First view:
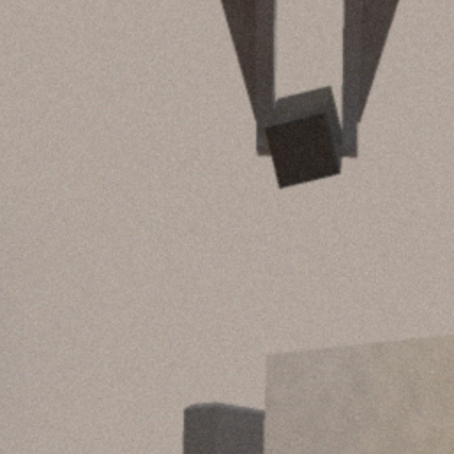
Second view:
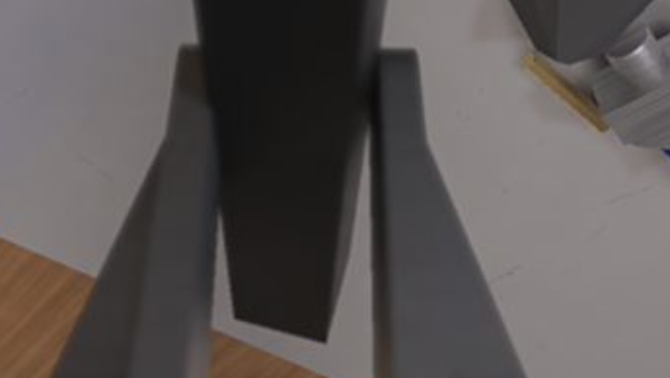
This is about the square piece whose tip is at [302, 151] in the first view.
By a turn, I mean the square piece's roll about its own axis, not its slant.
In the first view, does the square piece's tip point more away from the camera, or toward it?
Toward
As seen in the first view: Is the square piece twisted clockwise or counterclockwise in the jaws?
Counterclockwise
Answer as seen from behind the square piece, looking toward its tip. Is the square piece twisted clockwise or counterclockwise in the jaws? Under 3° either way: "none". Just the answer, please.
Clockwise
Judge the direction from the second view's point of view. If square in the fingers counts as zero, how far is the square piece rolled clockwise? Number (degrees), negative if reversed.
14
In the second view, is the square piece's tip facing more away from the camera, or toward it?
Away
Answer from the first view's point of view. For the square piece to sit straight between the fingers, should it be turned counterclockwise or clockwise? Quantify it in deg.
Clockwise, 14°
